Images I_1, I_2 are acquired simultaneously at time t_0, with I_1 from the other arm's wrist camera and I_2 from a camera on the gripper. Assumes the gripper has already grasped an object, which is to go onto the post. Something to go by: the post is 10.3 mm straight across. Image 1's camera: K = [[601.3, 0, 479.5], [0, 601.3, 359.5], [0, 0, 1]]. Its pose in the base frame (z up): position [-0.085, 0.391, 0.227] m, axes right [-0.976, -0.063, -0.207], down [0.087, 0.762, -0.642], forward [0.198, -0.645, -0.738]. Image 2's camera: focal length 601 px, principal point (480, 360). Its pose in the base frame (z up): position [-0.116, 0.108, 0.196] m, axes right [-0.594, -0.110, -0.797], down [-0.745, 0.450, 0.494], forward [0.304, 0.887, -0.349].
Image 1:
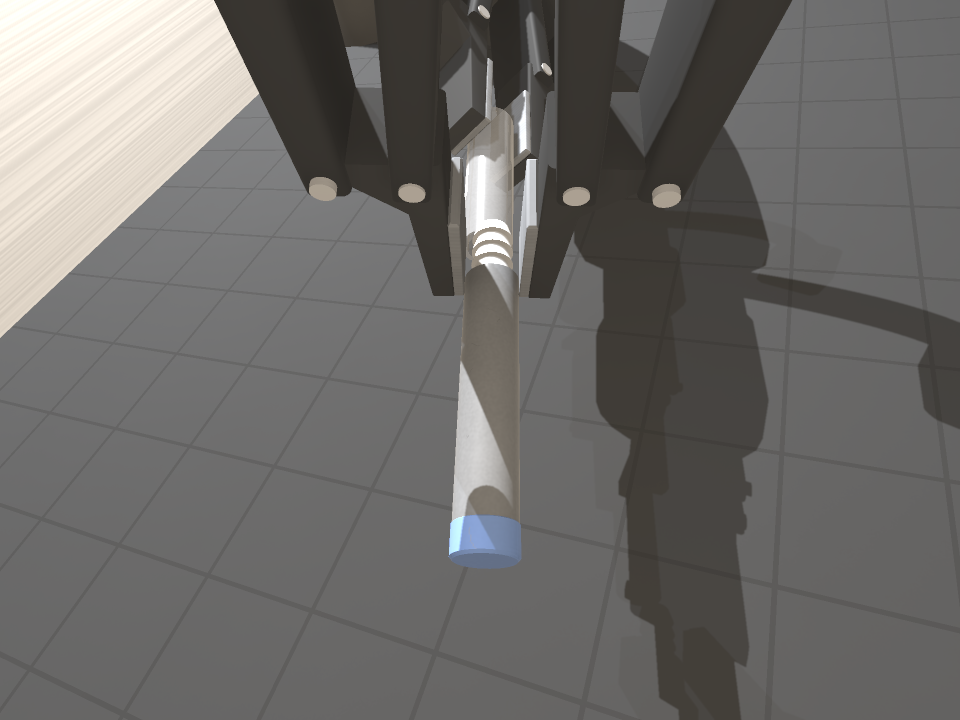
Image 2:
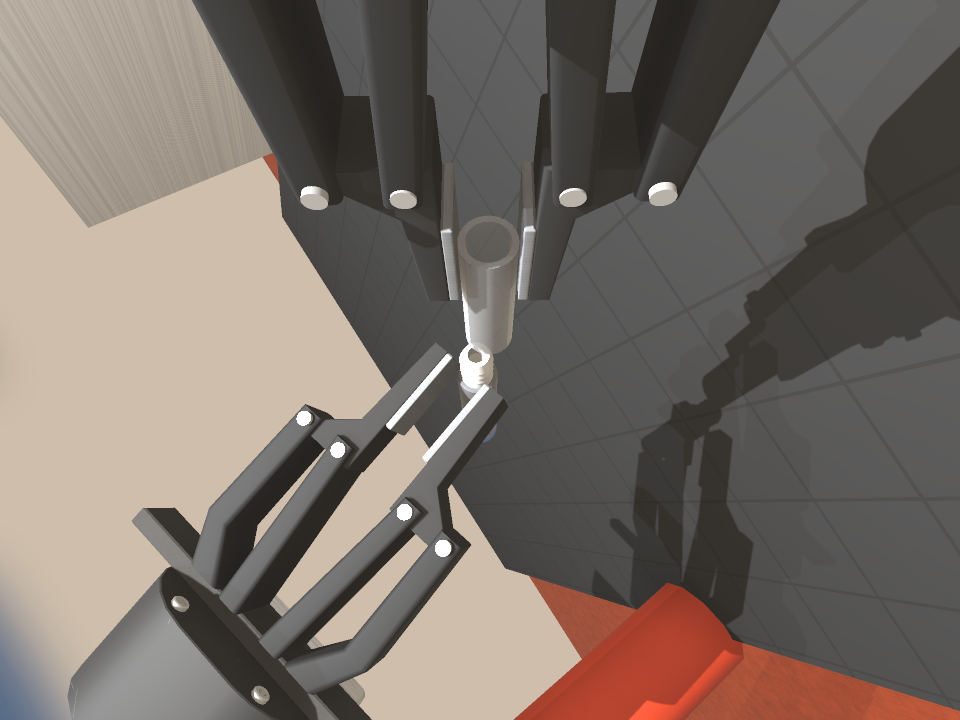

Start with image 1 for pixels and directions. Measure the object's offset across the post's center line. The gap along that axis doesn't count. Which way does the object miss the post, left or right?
left
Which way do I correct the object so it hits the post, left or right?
right
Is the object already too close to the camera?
No
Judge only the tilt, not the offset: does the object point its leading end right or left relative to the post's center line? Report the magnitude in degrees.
0°
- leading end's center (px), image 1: (487, 248)
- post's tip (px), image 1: (493, 230)
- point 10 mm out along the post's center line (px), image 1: (493, 202)
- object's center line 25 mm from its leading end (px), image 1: (489, 182)
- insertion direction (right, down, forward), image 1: [-0.03, 0.85, -0.52]
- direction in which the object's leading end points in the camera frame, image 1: [-0.03, 0.85, -0.52]
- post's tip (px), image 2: (476, 354)
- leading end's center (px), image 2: (489, 333)
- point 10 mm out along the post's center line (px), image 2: (475, 341)
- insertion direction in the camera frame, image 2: [0.02, 0.37, 0.93]
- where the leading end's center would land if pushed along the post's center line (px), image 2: (489, 334)
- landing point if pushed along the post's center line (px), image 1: (487, 250)
